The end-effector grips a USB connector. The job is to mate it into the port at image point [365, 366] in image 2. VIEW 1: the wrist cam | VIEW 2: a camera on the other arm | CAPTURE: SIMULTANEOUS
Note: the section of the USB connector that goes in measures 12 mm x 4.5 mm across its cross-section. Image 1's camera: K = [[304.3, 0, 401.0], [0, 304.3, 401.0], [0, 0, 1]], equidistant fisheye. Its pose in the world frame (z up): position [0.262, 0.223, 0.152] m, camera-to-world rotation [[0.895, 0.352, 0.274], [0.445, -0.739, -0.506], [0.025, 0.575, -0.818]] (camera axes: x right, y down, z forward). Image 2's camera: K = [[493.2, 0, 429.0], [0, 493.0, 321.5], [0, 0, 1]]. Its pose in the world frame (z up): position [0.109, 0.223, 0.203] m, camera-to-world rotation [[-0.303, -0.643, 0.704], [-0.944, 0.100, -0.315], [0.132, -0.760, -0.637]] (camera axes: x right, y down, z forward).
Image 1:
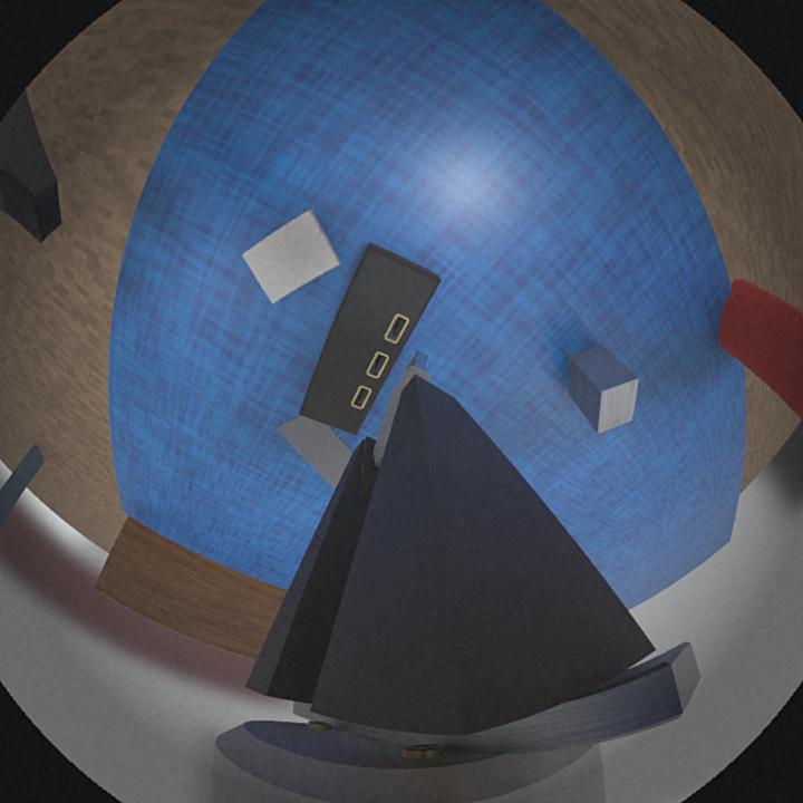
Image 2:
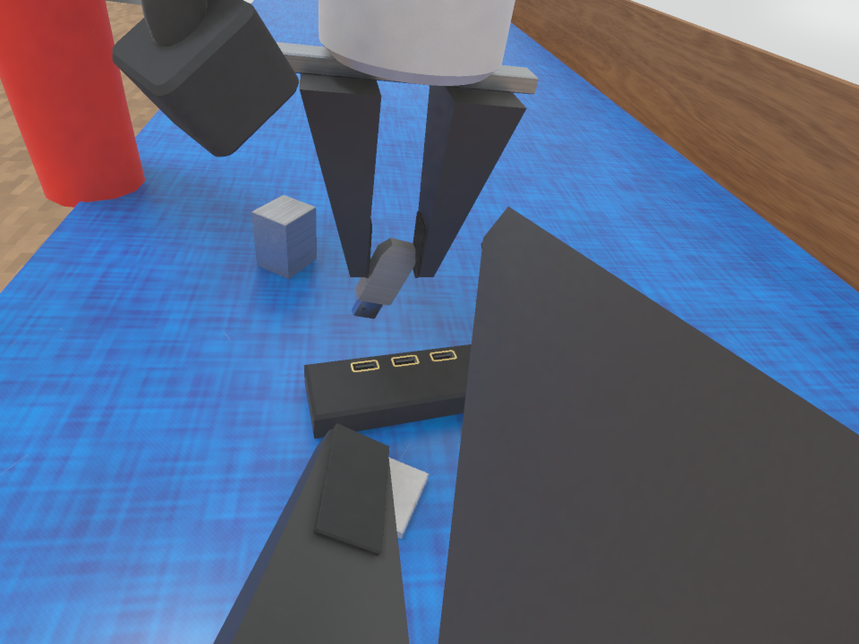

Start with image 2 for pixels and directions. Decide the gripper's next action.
Swing the USB connector's tail end 20° left, pivoting on its tip. Move the USB connector 2.7 mm right and 8.0 mm to the near side. Then push it straight in.

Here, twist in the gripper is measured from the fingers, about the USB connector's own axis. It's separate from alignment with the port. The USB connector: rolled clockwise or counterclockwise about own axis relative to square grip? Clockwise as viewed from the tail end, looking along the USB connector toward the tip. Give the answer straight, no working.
counterclockwise
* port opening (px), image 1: x=396, y=328
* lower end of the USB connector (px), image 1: x=416, y=362
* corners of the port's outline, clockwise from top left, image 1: x=397, y=315, x=407, y=319, x=395, y=341, x=386, y=337
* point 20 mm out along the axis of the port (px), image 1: x=397, y=346
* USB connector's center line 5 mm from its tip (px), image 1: x=414, y=370
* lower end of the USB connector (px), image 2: x=363, y=314
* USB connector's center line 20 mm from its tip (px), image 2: x=379, y=285
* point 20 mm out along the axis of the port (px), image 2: x=367, y=337
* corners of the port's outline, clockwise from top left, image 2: x=352, y=364, x=375, y=361, x=377, y=367, x=354, y=371
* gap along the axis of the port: 28.4 mm
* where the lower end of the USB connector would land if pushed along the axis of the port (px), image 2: x=360, y=355
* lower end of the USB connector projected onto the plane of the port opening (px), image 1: x=412, y=334
